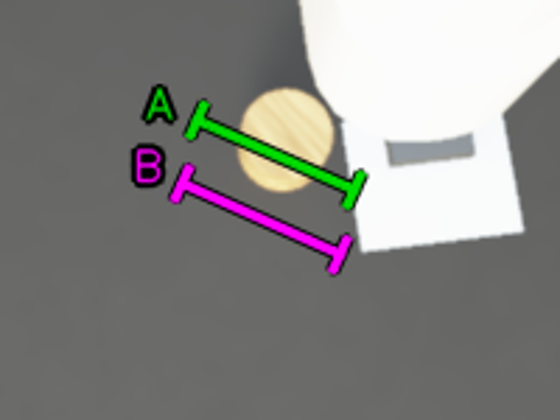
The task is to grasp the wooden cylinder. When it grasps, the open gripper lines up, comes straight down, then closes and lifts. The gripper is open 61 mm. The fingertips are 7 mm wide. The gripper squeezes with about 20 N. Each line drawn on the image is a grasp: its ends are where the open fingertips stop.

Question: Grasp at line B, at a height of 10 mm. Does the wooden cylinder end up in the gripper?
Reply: No.
